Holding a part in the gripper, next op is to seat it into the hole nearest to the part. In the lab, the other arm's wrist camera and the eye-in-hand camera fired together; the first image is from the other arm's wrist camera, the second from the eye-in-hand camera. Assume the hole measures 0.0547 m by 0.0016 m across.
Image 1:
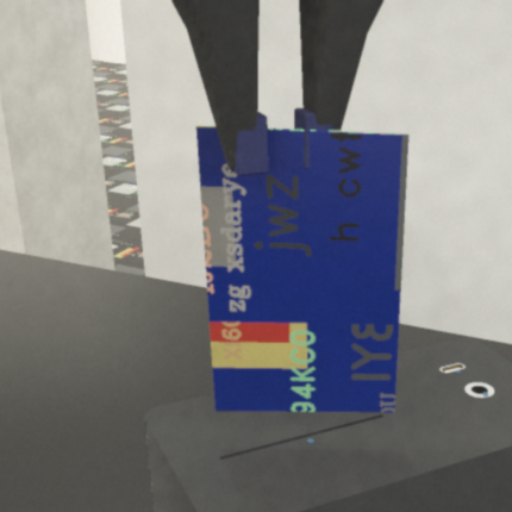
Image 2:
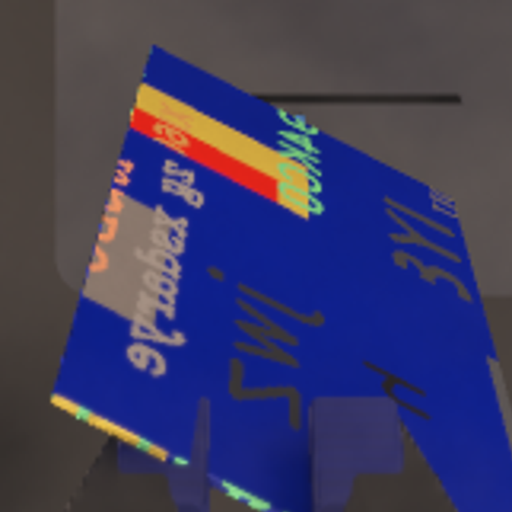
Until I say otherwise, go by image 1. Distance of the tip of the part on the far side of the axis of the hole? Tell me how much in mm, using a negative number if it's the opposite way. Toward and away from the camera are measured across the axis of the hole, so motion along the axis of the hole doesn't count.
-0.3
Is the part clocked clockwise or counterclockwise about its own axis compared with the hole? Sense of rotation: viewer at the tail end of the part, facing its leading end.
clockwise
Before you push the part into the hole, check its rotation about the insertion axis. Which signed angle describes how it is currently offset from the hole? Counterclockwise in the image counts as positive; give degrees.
-26.9°
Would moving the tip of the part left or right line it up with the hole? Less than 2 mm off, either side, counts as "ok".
ok
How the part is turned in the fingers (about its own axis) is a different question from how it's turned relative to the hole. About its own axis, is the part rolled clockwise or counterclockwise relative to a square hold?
clockwise
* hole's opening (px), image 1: (305, 435)
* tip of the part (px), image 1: (305, 411)
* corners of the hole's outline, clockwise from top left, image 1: (221, 456), (379, 414), (381, 417), (223, 459)
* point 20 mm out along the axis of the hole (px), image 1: (305, 379)
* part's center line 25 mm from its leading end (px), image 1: (305, 339)
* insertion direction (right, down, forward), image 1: [-0.06, 0.89, 0.46]
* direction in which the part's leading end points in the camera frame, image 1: [-0.06, 0.88, 0.48]
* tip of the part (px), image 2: (301, 123)
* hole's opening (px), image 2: (299, 98)
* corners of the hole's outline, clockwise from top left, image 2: (141, 94), (457, 94), (457, 103), (141, 103)
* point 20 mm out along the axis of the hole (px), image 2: (303, 151)
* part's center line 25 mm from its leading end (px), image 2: (304, 201)
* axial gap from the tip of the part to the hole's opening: 9.1 mm
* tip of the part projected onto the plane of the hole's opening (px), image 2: (299, 100)
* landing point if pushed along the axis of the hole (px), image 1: (305, 436)
